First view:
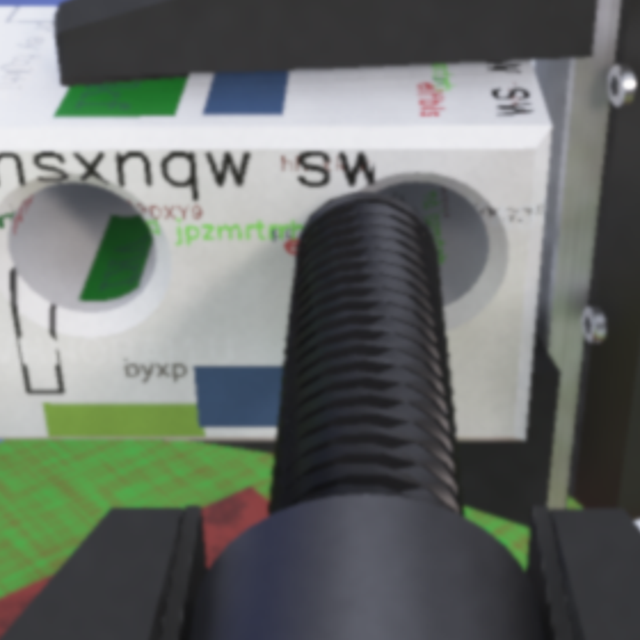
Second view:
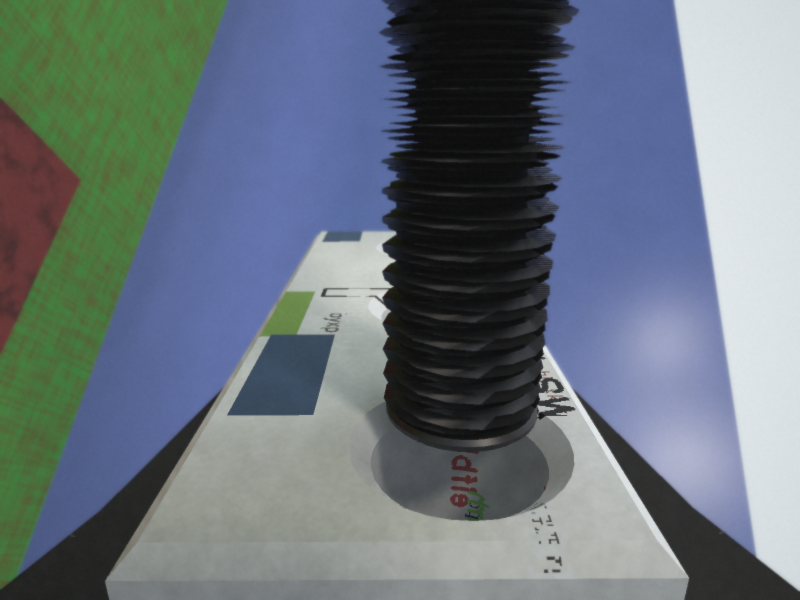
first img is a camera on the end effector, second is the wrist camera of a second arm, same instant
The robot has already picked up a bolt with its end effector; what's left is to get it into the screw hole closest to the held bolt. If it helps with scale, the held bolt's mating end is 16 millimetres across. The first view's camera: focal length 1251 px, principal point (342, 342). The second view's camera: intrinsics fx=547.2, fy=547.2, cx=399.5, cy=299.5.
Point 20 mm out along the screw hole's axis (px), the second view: (468, 232)
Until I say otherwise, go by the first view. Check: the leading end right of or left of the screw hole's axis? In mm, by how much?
5.4 mm left
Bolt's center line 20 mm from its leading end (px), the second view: (468, 217)
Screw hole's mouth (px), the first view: (415, 257)
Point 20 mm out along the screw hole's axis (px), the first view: (421, 355)
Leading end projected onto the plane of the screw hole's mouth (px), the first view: (366, 252)
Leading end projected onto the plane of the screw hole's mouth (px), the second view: (460, 411)
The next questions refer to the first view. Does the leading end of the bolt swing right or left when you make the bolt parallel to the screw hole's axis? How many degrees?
0°
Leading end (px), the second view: (460, 410)
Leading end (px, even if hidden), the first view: (366, 252)
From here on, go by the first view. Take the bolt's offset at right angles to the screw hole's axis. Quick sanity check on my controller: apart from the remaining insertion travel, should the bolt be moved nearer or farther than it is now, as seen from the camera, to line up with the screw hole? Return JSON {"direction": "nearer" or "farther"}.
{"direction": "farther"}
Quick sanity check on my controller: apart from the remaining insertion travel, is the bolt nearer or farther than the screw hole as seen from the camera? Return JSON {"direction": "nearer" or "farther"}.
{"direction": "nearer"}
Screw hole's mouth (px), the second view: (459, 442)
